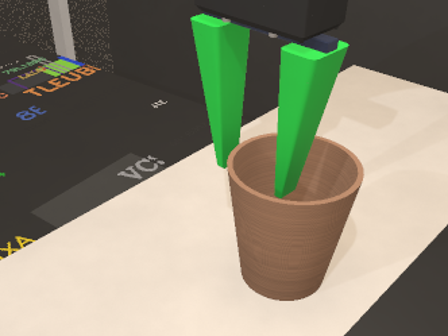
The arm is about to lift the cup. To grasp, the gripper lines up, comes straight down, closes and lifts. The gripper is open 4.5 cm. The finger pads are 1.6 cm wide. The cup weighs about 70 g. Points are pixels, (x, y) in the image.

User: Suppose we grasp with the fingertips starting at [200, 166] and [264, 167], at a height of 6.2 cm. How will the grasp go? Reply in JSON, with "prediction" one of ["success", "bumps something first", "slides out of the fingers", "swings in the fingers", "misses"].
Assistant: {"prediction": "bumps something first"}
